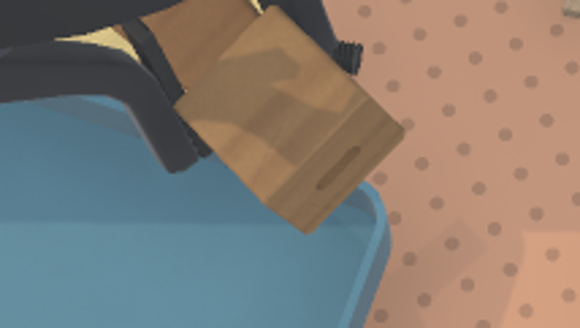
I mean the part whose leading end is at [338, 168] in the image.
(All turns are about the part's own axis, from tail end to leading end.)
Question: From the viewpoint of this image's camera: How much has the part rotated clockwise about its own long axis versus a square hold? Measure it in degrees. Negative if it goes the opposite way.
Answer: -14

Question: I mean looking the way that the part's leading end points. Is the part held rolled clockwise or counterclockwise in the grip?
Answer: Clockwise
